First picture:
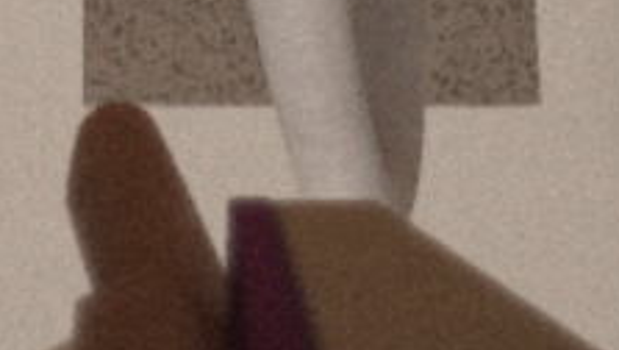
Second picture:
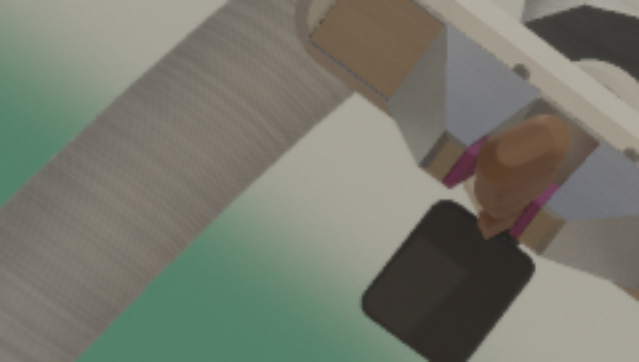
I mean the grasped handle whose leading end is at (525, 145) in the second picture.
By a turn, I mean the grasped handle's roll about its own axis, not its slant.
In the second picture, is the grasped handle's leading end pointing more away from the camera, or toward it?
toward
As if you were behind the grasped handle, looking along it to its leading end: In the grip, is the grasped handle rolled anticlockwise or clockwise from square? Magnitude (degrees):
anticlockwise, 25.7°
